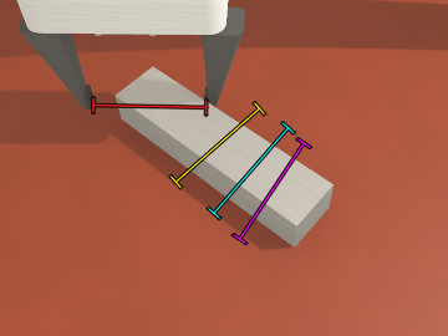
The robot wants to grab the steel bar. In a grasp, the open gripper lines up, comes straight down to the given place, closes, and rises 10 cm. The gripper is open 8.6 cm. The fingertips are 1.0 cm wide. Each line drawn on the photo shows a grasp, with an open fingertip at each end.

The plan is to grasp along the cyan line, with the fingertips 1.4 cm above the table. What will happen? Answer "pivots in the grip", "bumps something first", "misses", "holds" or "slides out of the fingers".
pivots in the grip
